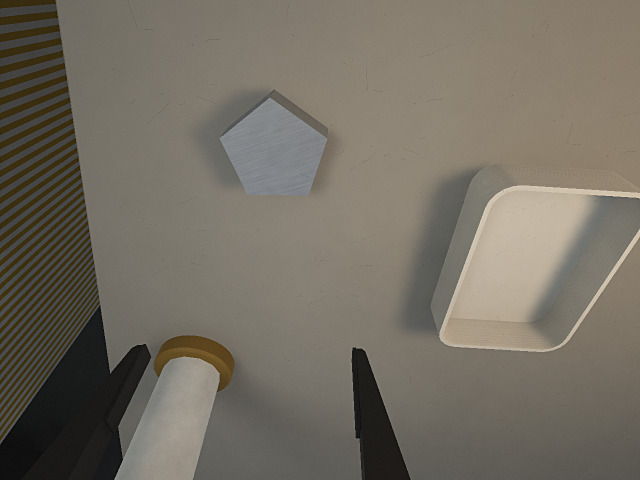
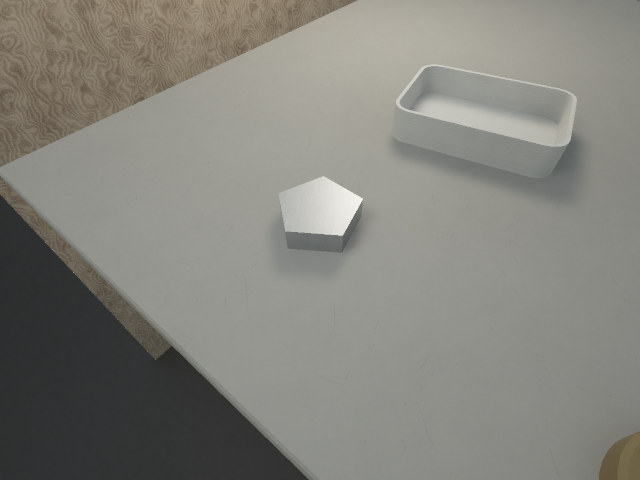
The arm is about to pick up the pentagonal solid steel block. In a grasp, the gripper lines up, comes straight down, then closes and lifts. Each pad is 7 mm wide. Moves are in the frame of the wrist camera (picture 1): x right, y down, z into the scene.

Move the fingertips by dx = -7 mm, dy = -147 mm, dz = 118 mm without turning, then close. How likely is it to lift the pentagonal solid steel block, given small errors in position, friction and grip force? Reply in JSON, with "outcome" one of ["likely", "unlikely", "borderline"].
{"outcome": "unlikely"}

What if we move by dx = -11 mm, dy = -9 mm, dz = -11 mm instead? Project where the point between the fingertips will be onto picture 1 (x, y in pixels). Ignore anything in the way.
[210, 336]

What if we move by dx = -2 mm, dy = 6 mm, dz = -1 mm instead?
[245, 369]

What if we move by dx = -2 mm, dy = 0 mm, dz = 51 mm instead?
[266, 321]

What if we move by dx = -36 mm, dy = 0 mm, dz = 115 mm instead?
[228, 300]
